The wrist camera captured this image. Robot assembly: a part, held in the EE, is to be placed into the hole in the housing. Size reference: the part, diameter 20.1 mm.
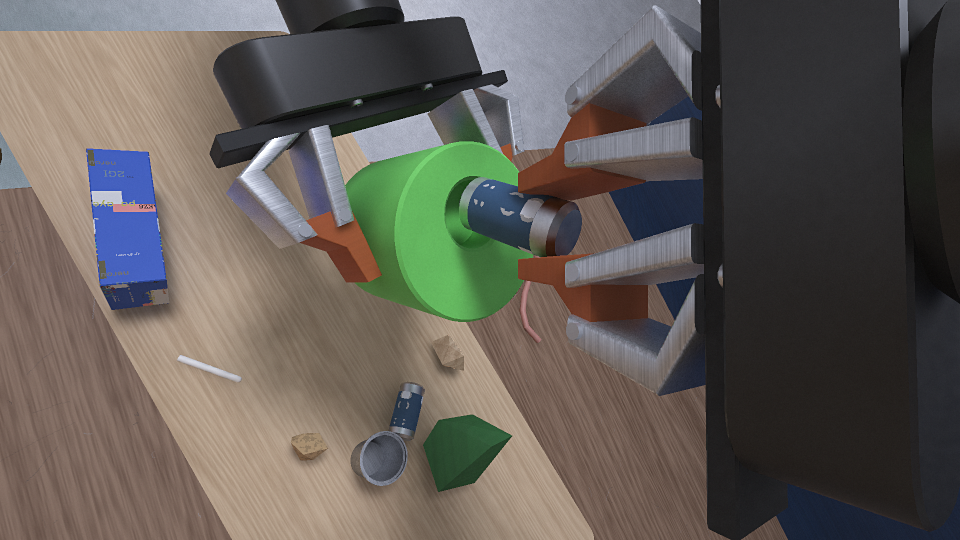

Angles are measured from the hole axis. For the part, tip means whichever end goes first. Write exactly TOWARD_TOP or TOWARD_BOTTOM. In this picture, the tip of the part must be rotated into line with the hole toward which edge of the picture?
TOWARD_BOTTOM
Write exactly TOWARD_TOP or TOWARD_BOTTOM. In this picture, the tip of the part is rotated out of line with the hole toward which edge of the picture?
TOWARD_TOP
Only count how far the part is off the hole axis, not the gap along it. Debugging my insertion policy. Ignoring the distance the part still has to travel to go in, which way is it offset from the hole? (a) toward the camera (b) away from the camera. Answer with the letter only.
a
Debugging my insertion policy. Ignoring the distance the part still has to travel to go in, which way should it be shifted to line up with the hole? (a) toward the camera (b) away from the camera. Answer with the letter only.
b
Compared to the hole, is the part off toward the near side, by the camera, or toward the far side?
Toward the near side, 4 mm.
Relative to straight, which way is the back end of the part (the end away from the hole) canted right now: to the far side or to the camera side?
Far side
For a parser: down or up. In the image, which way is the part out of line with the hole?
up
